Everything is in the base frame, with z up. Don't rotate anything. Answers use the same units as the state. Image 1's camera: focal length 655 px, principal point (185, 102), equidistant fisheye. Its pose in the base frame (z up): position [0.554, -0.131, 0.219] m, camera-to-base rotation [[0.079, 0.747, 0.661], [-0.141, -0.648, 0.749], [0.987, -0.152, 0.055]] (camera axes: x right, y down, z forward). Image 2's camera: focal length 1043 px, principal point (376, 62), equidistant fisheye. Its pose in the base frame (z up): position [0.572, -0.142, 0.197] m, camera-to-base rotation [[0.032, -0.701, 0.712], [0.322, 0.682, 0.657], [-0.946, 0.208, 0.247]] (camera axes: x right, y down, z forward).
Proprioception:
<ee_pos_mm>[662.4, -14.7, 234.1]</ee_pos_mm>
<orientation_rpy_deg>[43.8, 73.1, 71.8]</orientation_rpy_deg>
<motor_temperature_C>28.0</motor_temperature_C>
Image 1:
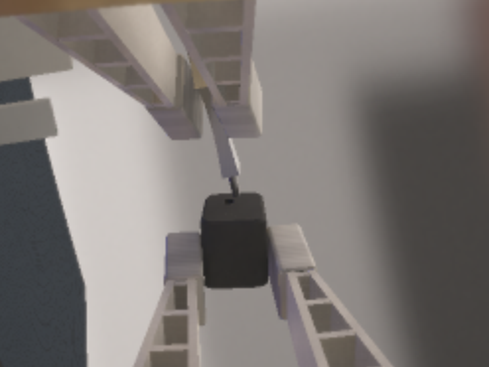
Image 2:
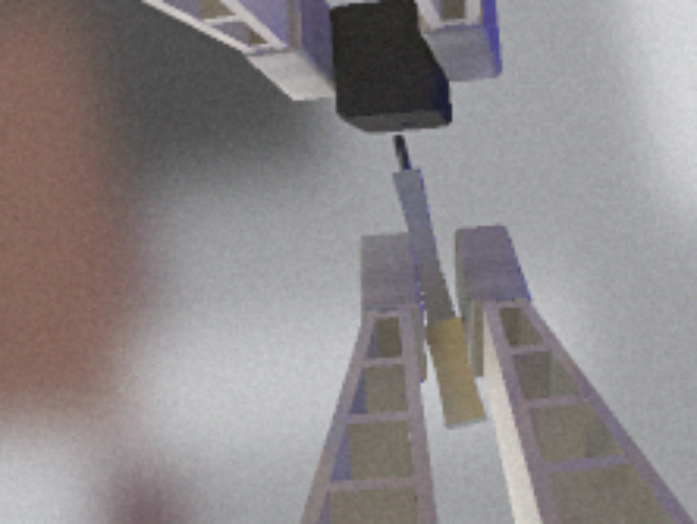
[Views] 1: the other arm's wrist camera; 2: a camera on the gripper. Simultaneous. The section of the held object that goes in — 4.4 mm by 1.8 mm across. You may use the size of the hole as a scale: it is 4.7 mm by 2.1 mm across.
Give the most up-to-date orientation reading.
[43.8, 73.1, 71.8]
